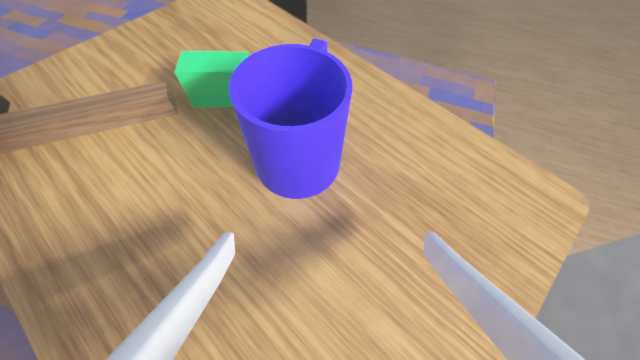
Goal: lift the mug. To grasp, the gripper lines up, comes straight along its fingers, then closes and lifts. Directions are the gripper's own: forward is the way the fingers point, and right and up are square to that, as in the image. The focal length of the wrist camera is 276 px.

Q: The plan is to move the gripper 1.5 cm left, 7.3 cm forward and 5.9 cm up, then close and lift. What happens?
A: It's held firmly, and lifts cleanly.

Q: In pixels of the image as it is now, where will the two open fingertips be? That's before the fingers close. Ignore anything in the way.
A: [234, 126] and [376, 128]

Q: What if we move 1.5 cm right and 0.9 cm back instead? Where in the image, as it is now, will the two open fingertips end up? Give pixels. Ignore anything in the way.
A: [258, 252] and [459, 252]

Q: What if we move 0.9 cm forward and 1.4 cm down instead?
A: [240, 257] and [416, 257]

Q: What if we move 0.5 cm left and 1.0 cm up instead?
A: [224, 228] and [417, 228]

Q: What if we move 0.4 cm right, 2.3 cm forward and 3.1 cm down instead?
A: [253, 267] and [411, 266]
